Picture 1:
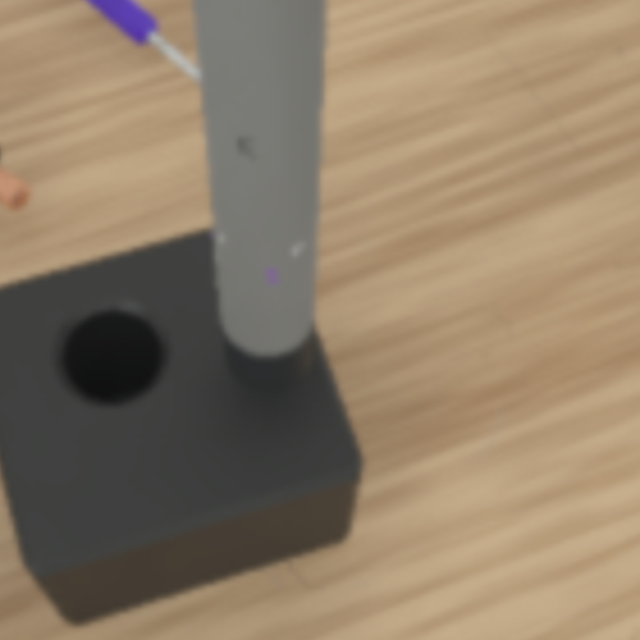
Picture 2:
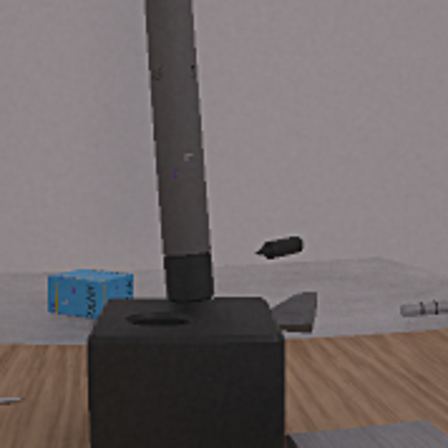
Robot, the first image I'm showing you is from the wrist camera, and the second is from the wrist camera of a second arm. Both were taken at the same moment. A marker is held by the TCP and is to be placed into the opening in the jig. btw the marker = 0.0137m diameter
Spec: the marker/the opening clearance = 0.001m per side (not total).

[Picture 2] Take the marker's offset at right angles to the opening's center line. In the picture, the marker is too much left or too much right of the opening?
Too much right

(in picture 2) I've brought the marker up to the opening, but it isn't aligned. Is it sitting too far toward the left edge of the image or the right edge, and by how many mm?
The right edge, 8.4 mm

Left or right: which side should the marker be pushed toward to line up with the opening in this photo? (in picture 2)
left

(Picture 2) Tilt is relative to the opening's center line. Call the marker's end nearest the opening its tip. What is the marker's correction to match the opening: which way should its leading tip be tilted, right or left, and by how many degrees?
Left, 4 degrees

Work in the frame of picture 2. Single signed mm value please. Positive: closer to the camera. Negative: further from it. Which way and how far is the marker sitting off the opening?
-22.8

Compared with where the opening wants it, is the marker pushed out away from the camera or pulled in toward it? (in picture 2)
Pushed out

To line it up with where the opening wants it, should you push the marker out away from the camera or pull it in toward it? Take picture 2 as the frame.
Pull in
